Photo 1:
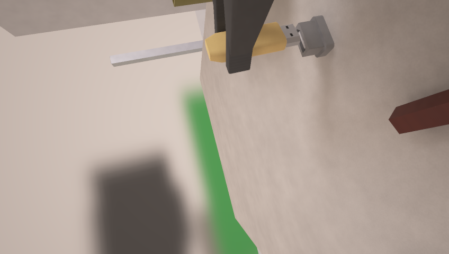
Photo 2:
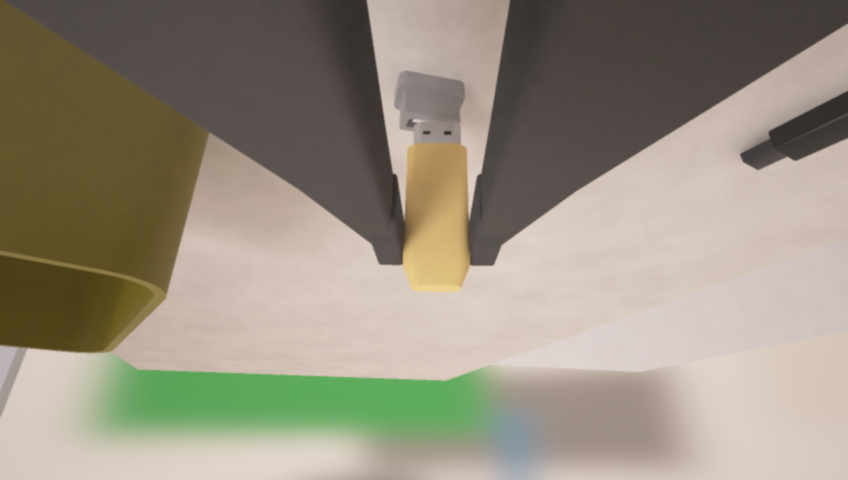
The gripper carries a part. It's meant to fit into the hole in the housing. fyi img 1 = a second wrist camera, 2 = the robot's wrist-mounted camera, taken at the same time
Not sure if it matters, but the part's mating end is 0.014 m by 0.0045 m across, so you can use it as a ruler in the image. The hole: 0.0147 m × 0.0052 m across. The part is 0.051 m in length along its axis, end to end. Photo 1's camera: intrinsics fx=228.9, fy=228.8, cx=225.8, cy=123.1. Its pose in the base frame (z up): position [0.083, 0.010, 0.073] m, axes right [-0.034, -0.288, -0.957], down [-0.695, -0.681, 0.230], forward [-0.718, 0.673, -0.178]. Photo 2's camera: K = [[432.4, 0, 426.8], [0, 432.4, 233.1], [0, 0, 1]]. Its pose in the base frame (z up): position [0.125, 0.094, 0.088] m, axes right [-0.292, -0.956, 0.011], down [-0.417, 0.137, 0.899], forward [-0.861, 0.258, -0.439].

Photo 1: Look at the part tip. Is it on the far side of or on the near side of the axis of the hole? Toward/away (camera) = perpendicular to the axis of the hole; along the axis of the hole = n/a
Near side
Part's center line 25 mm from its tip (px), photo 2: [436, 199]
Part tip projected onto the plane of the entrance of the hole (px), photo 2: [436, 106]
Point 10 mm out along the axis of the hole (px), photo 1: [285, 42]
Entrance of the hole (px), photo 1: [300, 40]
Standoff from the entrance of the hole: 7.5 mm
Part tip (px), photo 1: [295, 32]
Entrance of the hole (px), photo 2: [429, 125]
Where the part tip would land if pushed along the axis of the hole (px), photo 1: [307, 30]
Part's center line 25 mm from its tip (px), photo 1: [253, 41]
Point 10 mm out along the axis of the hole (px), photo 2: [430, 149]
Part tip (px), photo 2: [437, 125]

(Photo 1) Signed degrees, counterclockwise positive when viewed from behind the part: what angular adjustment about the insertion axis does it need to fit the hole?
-15.3

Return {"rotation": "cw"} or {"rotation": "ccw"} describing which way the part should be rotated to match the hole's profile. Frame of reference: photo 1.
{"rotation": "cw"}
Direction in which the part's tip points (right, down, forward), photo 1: [0.97, -0.23, 0.12]
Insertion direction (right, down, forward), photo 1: [0.96, -0.23, 0.18]

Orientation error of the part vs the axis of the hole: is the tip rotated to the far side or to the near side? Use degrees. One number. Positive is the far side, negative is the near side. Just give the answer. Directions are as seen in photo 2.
-2.8

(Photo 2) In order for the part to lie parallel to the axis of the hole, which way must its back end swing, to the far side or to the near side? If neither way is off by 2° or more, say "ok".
Near side

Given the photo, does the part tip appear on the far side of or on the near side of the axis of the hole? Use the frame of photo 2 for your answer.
Near side

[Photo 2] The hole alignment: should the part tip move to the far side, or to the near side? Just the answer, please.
Far side
